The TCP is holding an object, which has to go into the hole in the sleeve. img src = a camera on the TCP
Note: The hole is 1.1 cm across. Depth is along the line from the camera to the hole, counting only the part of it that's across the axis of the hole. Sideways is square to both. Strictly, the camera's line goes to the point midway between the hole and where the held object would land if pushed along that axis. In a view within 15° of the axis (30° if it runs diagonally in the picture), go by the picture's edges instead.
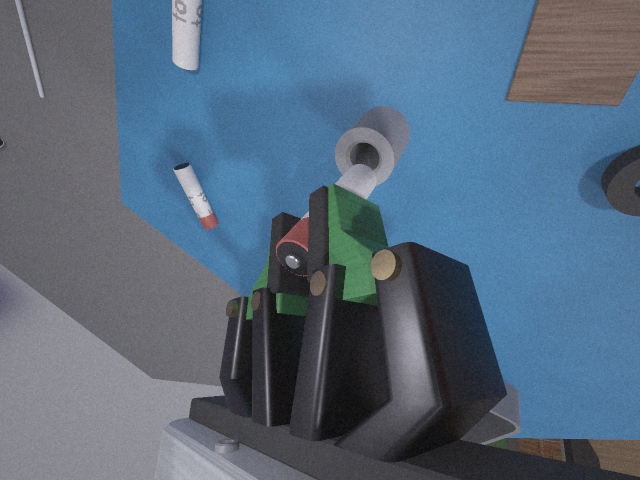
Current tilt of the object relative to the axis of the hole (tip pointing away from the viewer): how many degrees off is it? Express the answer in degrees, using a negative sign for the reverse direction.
2

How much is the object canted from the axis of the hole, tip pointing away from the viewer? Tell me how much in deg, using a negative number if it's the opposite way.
2

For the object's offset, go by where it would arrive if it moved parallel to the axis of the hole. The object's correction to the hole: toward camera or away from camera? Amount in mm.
Toward camera, 0.7 mm.

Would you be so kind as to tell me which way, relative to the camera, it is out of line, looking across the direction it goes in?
Away from the camera

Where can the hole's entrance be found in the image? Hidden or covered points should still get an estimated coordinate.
(363, 159)

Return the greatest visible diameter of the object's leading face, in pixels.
30

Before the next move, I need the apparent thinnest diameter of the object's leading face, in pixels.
27

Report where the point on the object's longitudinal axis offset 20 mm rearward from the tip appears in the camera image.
(337, 208)

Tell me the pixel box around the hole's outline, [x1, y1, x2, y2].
[348, 143, 378, 173]

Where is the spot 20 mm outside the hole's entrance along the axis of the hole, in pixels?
(342, 186)

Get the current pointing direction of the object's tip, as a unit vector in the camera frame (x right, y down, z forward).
[0.43, -0.57, 0.70]

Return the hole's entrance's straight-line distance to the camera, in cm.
10.6 cm

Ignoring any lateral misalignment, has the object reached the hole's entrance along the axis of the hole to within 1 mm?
No

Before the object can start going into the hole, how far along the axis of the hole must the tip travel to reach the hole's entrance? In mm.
9.5 mm

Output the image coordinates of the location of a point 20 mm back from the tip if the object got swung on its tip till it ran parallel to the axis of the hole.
(338, 211)

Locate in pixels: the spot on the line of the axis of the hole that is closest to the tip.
(354, 170)

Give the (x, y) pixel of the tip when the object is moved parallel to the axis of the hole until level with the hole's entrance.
(370, 166)
